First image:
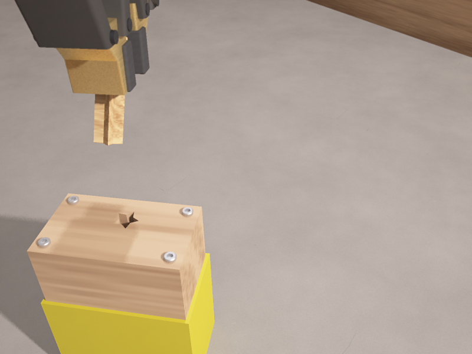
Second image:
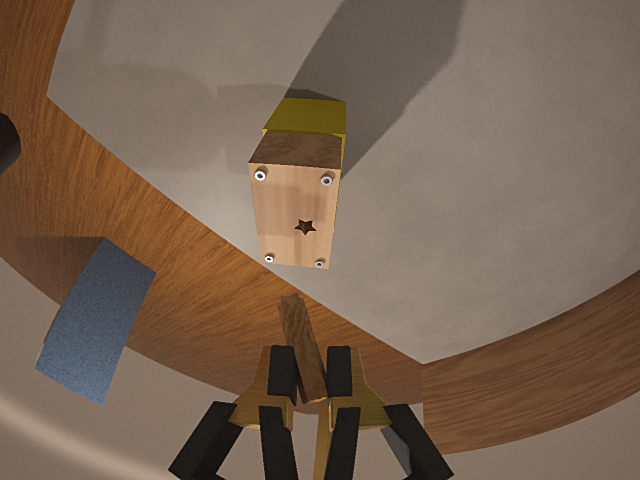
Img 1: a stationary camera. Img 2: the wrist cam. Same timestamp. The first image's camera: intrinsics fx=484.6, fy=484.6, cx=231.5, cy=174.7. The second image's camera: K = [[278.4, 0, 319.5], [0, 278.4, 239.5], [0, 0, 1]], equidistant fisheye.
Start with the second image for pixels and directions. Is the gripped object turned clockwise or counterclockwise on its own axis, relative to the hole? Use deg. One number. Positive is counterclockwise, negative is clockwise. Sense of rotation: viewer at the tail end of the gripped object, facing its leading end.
3
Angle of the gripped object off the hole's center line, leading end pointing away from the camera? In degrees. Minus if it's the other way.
-2
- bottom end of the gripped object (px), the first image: [108, 142]
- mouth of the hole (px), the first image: [126, 219]
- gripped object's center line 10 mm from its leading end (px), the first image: [109, 118]
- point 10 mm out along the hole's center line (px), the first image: [122, 202]
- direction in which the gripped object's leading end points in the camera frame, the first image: [-0.11, 0.95, 0.28]
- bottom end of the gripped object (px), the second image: [289, 299]
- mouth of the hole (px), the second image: [305, 226]
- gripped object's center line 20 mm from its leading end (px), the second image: [301, 344]
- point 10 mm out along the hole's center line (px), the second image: [302, 241]
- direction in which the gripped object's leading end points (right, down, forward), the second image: [-0.28, -0.75, 0.60]
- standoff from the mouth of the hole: 43.2 mm
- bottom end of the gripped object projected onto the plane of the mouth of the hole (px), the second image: [302, 226]
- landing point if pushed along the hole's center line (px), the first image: [124, 221]
